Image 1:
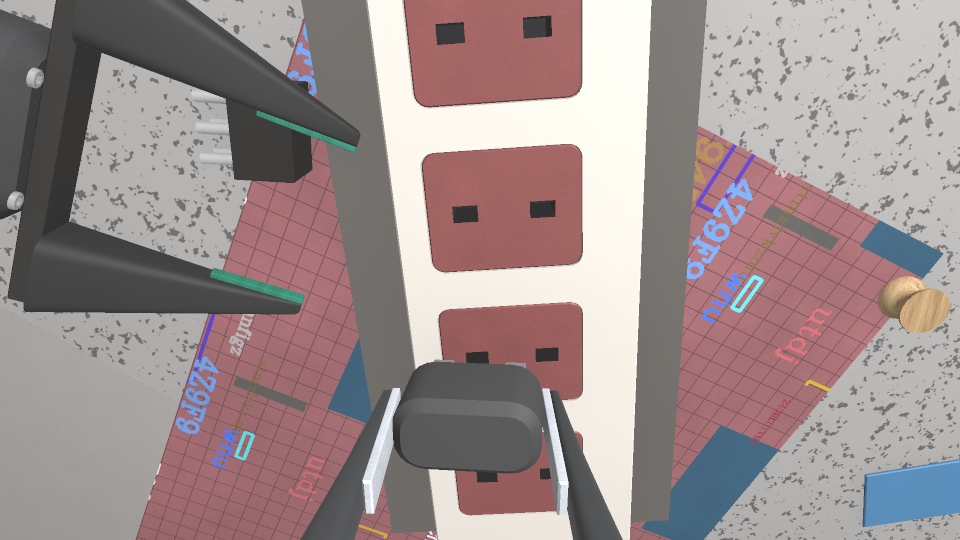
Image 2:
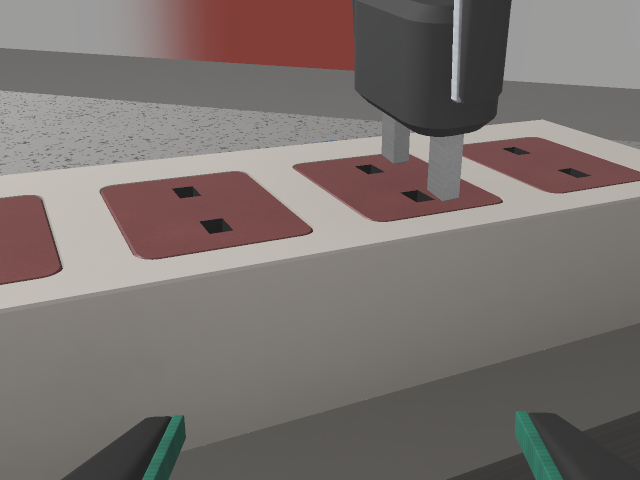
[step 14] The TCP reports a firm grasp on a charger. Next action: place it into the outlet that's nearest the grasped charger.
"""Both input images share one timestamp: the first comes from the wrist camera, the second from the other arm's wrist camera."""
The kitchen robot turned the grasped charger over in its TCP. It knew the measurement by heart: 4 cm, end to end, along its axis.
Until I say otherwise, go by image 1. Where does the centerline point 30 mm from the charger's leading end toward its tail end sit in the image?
(469, 419)

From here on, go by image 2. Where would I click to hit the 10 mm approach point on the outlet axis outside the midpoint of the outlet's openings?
(394, 141)

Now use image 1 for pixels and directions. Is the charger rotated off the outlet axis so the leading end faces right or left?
right

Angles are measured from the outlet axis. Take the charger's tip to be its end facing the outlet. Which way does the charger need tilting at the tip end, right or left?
Left

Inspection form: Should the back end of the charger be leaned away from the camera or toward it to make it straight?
The back end should be leaned 5° away from the camera.

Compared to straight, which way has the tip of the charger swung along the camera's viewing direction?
Away from the camera

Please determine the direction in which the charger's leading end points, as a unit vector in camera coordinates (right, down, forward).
[0.09, -0.30, 0.95]

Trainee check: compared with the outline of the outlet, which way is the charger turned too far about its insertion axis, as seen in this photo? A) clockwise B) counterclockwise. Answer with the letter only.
A

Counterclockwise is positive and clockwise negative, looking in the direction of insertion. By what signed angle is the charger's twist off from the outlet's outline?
-4°

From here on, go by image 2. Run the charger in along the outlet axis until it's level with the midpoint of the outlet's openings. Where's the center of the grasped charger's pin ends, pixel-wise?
(415, 194)

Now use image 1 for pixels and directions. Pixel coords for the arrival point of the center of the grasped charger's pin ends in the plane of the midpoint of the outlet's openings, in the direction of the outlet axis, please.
(480, 359)

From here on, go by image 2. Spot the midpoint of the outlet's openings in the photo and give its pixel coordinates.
(392, 181)

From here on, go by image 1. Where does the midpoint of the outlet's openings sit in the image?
(512, 356)

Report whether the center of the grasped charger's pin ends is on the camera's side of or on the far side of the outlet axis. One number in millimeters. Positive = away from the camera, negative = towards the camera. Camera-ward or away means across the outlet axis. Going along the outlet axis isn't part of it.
0.5

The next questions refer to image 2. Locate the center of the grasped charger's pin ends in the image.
(417, 176)

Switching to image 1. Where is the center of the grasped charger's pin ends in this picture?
(480, 366)

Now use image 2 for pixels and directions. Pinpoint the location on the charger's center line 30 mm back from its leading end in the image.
(423, 41)

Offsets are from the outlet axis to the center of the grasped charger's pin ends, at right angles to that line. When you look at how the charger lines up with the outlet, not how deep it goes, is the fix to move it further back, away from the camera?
Yes

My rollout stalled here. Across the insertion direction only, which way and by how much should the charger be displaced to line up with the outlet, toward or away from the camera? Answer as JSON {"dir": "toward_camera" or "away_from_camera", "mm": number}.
{"dir": "away_from_camera", "mm": 8.3}
